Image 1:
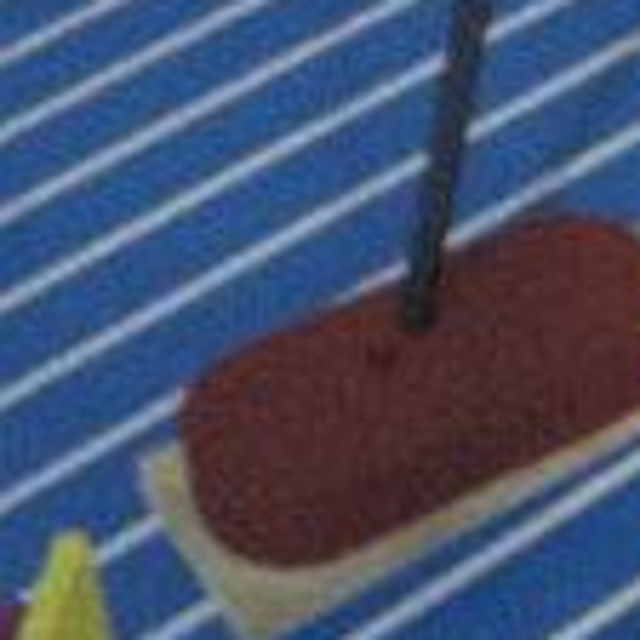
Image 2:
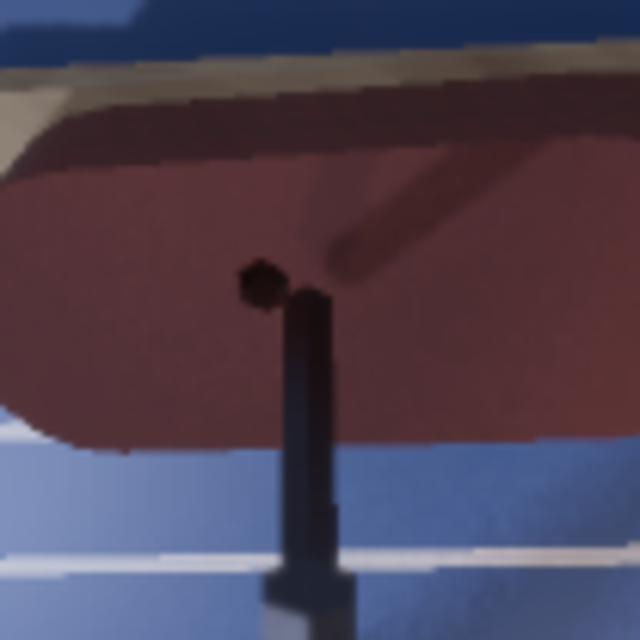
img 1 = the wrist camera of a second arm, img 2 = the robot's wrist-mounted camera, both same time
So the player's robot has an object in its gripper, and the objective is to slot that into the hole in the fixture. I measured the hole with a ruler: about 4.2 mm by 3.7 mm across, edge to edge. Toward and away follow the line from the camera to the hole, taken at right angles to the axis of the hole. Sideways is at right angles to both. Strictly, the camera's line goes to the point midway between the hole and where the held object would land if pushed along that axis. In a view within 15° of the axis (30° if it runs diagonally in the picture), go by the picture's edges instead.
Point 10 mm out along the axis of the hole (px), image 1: [376, 292]
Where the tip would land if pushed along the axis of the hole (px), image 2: [316, 291]
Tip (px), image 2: [308, 307]
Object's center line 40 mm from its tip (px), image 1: [469, 31]

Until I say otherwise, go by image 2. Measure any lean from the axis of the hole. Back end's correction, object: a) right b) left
b

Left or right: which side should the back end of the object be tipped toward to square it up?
Left
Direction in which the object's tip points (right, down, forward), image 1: [-0.23, 0.79, 0.57]
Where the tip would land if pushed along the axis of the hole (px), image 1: [413, 345]
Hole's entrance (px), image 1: [381, 355]

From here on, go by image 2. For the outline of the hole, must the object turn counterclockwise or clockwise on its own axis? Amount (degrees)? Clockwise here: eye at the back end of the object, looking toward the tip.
Unclear from this view: somewhere between 3 degrees clockwise and 28 degrees counterclockwise. A closer look or another angle would help.
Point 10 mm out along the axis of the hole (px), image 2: [232, 350]
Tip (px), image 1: [412, 328]

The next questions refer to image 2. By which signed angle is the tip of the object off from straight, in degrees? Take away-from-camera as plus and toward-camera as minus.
+6°

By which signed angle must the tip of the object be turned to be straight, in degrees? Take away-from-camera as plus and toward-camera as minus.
-6°
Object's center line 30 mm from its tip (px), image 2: [308, 532]
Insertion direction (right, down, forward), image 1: [-0.06, 0.74, 0.67]
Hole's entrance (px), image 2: [264, 285]

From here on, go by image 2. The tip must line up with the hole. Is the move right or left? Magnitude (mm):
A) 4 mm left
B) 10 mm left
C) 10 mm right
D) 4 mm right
A

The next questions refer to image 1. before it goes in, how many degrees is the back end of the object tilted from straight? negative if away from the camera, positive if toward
-5°

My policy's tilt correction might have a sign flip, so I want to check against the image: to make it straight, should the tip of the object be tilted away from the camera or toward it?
The tip should be tilted away from the camera.
